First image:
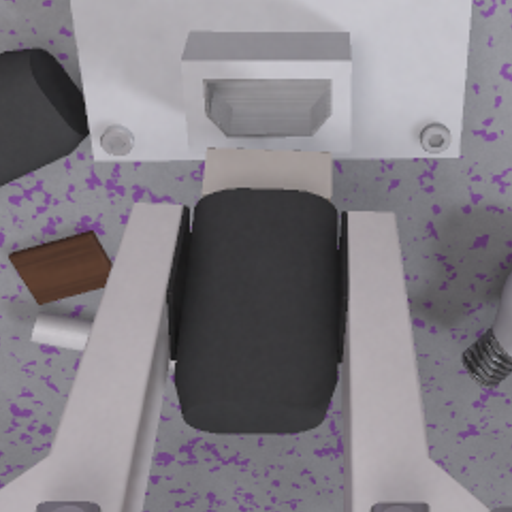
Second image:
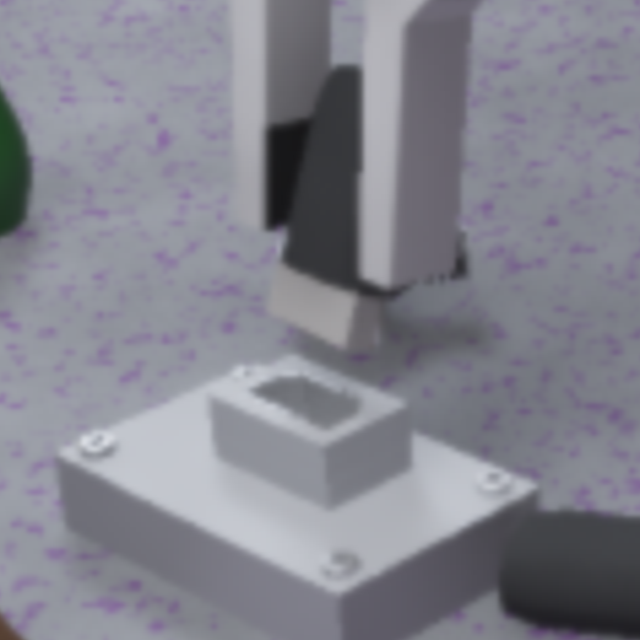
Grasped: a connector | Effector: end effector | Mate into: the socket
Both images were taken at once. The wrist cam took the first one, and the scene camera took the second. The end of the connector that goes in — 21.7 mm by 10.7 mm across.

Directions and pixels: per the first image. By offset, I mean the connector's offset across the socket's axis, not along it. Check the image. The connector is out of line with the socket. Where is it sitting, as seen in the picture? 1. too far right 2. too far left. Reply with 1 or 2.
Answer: 1
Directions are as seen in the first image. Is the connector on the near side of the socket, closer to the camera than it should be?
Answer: No
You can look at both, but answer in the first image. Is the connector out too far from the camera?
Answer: Yes
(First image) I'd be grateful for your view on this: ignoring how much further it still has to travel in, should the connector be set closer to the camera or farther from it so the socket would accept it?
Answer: closer
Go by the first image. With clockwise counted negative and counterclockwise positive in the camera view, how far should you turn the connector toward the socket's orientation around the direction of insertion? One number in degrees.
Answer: +3°
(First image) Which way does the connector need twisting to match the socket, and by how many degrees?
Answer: Counterclockwise, 3°
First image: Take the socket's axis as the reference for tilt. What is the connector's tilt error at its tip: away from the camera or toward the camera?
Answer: The tip is off by 22° toward the camera.
